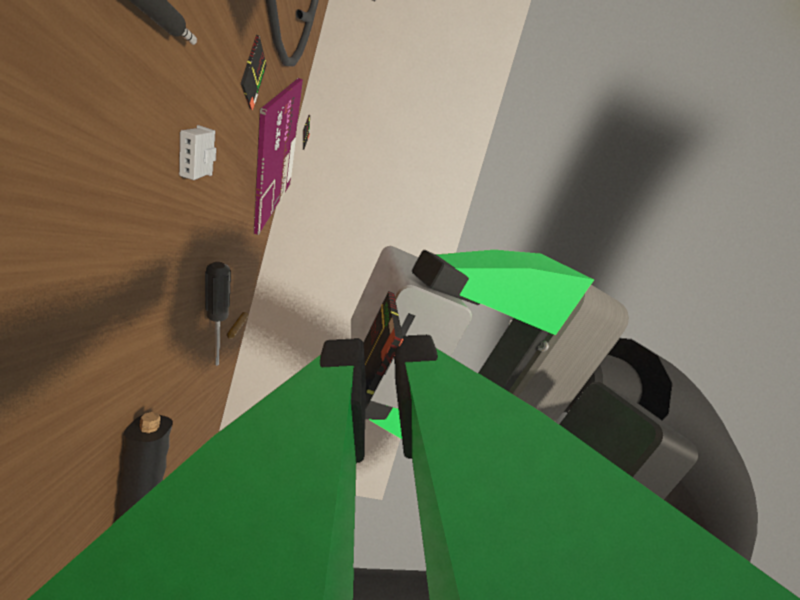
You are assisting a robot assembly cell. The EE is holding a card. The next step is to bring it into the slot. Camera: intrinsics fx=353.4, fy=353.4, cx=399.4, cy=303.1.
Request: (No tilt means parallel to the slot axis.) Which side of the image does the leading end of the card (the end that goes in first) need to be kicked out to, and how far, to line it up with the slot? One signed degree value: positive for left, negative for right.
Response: 3°

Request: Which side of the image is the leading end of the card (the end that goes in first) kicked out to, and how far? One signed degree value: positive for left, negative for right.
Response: -3°

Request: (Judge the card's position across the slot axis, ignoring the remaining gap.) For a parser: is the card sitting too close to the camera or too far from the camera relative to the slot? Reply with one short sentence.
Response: It is too close to the camera.

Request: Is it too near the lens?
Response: Yes

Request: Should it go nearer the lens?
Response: No

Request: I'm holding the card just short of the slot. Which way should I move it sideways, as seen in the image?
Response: Right.

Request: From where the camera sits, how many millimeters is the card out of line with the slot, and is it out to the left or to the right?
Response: 5 mm, to the left

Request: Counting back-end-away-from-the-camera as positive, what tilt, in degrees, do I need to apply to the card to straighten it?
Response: 2 degrees

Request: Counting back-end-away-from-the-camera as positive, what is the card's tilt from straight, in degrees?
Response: -2 degrees

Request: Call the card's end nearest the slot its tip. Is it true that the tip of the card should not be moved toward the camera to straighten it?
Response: No

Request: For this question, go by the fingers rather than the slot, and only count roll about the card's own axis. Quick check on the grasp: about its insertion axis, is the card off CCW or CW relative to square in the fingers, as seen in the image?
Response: CW
